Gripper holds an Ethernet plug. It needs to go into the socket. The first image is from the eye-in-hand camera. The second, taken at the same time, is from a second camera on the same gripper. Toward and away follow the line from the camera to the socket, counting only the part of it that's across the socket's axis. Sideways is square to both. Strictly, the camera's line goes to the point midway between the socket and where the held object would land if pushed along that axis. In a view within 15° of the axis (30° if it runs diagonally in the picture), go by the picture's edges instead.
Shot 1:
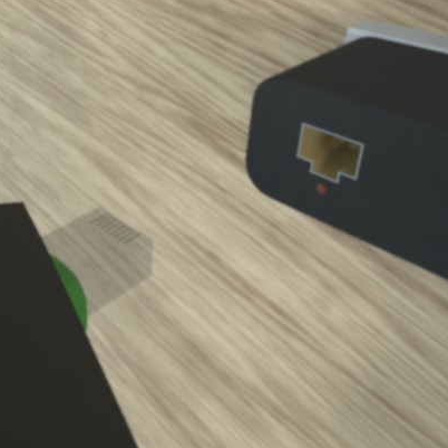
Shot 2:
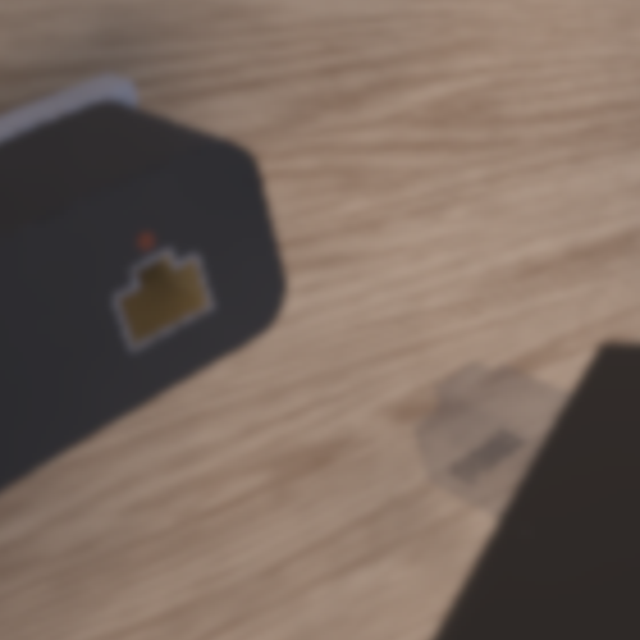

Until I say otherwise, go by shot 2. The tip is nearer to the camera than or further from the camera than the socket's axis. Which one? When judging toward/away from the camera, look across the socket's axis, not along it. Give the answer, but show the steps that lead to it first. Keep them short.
Shot 2: tip at [463, 420], socket at [164, 302]
Shot 1: tip at [125, 239], socket at [328, 150]
Let g be the gap along the axis, d the offset away from shot 2's camera, and s the offset downward in shot 2
s ≈ -4.8 mm
In shot 2 it looks 29.4 mm out along the axis: 0.53 g + 0.85 d + 0.03 s = 29.4
In shot 1 it looks 32.0 mm out along the axis: 0.58 g - 0.17 d - 0.8 s = 32.0
Solving: g = 49.7 mm, d = 3.8 mm
So: Further
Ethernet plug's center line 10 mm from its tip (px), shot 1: [76, 268]
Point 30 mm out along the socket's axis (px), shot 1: [235, 208]
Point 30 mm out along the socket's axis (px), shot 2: [293, 382]
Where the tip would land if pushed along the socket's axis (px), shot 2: [204, 282]
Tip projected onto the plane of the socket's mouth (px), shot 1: [300, 139]
